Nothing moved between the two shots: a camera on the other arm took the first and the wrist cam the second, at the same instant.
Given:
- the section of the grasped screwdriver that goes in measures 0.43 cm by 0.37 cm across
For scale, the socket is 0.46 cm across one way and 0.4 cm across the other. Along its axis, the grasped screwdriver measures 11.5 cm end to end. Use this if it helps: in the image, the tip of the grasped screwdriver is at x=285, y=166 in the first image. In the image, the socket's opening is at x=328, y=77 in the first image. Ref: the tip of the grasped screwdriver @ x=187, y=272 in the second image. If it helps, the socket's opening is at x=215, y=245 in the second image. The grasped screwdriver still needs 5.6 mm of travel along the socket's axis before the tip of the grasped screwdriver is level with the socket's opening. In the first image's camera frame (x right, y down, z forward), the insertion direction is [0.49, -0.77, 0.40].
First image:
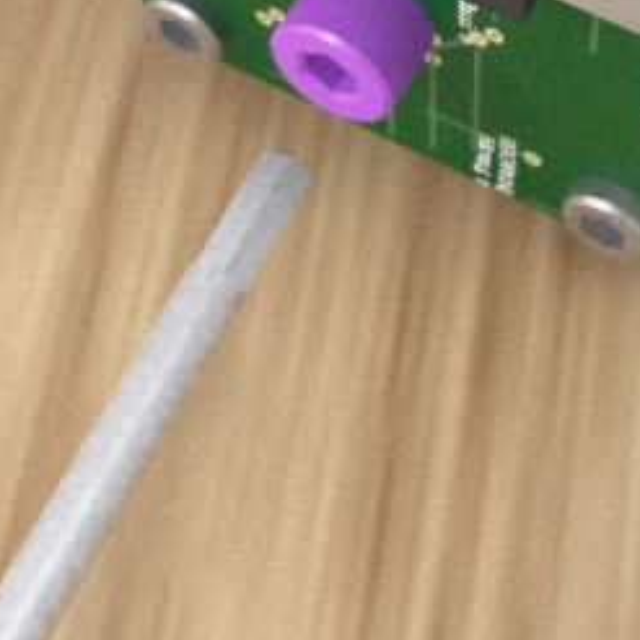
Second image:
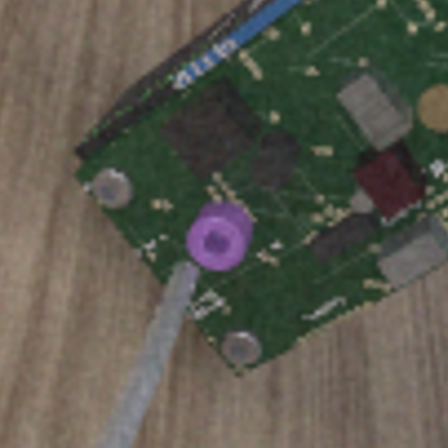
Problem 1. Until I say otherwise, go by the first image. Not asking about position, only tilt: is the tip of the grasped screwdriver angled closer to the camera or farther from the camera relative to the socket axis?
Farther
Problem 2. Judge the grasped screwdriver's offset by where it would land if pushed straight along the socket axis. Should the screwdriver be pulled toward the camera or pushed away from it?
pulled
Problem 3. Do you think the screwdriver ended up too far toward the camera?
No
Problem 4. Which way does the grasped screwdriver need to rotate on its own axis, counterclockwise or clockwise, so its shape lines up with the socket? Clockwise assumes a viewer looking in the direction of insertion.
Counterclockwise
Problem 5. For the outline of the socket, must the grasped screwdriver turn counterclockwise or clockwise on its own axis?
Counterclockwise
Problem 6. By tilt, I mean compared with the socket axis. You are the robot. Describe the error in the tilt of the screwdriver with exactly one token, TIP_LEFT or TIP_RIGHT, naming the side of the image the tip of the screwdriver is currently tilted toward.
TIP_LEFT
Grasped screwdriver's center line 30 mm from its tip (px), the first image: x=64, y=544
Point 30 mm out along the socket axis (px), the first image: x=82, y=439
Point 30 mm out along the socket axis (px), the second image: x=157, y=351
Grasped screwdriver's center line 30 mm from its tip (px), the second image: x=136, y=392
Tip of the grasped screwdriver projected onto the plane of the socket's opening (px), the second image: x=197, y=254
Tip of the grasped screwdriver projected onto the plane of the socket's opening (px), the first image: x=327, y=105
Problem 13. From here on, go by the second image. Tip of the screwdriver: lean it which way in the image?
Right
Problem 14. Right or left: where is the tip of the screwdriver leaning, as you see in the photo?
left
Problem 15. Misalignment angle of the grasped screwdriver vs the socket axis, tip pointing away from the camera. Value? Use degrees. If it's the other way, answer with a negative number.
-1
